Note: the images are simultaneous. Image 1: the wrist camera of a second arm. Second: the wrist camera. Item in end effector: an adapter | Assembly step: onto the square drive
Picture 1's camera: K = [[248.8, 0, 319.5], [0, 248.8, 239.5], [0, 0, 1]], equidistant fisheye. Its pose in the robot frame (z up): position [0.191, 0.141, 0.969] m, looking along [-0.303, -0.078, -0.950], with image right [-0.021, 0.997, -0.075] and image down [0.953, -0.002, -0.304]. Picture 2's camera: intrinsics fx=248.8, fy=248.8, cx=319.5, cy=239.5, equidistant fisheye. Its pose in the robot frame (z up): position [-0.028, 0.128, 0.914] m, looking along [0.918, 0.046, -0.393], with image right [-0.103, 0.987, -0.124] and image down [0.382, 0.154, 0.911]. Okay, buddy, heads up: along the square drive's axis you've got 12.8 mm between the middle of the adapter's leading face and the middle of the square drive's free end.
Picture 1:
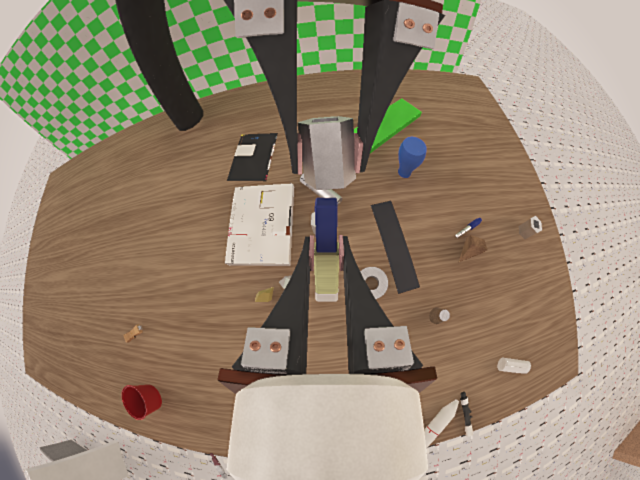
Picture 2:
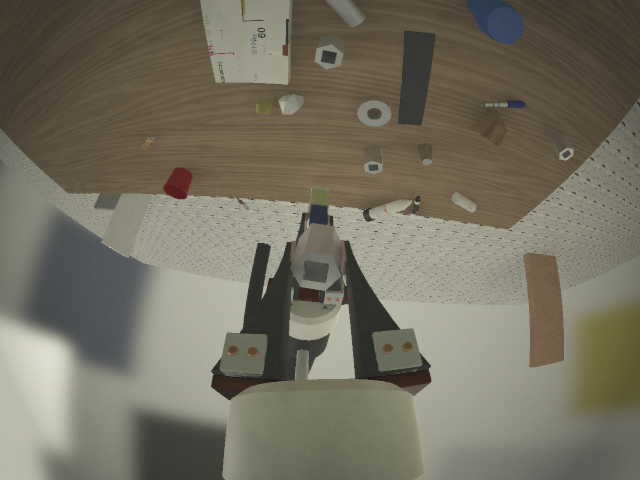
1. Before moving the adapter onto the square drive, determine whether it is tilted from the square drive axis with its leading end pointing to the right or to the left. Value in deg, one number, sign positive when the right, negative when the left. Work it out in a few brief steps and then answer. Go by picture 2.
Leading end at (320, 241)
30 mm back along its center line: (316, 268)
If it were straight, that would be at (319, 268)
The difference has a component of 3.8 px to the left
At about 1.84 px/mm, that's 3.8 / 1.84 = 2.1 mm
Its rear end leans asin(2.1 / 30) = 4° that way, so its leading end points to the right
=> 4

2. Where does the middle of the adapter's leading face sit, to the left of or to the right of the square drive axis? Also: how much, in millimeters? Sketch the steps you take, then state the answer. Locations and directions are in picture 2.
Leading end at (320, 241), square drive at (317, 230)
Gap along the axis ≈ 12.8 mm
Pushed straight on, it lands at (320, 231)
Its miss has a component of 3.4 px to the right
Scale that way ≈ 1.45 px/mm
Offset = 3.4 / 1.45 = 2.3 mm
=> 2.3 mm right

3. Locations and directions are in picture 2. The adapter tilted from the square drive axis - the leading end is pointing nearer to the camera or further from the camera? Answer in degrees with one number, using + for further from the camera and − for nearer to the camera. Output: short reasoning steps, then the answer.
Leading end at (320, 241)
30 mm back along its center line: (316, 268)
If it were straight, that would be at (319, 268)
The difference has a component of 0.2 px nearer to the camera
At about 1.48 px/mm, that's 0.2 / 1.48 = 0.1 mm
Its rear end leans asin(0.1 / 30) = 0° that way
=> 0

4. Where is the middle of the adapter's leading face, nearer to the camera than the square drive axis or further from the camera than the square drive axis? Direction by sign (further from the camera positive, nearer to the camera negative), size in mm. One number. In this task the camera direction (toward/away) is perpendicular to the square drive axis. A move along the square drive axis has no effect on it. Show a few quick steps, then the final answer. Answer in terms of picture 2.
Picture 2: leading end at (320, 241), square drive at (317, 230)
Picture 1: leading end at (330, 180), square drive at (326, 201)
Let g be the gap along the axis, d the offset away from picture 2's camera, and s the offset to the right in picture 2
s ≈ 2.3 mm
In picture 2 it looks 6.5 mm out along the axis: 0.46 g + 0.89 d - 0.01 s = 6.5
In picture 1 it looks 11.2 mm out along the axis: 0.9 g - 0.44 d + 0.03 s = 11.2
Solving: g = 12.7 mm, d = 0.7 mm
=> 0.7
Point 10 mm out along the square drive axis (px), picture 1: (325, 185)
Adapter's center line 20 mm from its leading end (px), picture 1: (327, 145)
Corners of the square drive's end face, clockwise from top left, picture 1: (317, 197), (335, 197), (335, 205), (316, 205)
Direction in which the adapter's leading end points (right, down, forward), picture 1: [0.09, 0.82, 0.57]
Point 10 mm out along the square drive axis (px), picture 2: (317, 237)
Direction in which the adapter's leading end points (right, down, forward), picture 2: [0.08, -0.49, 0.87]
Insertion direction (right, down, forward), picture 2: [0.01, -0.50, 0.87]
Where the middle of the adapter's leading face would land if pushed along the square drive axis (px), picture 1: (330, 201)
